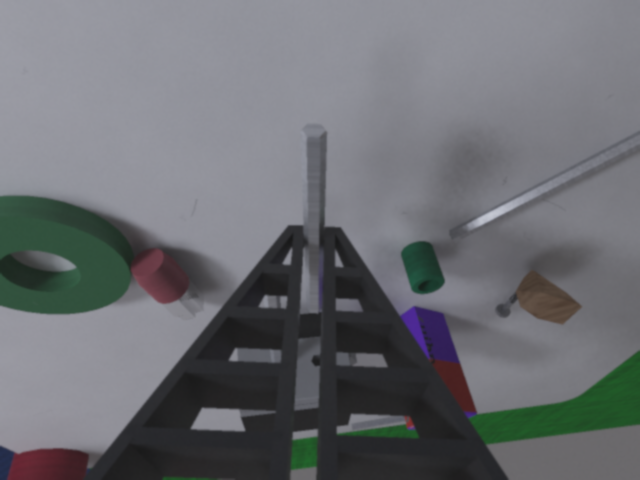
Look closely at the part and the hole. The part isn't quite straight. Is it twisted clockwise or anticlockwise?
clockwise
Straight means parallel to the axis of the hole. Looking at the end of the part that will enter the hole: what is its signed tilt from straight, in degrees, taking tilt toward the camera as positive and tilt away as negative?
-2.9°
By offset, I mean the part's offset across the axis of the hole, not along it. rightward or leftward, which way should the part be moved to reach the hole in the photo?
rightward
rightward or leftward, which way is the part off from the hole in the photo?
leftward
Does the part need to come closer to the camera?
No.
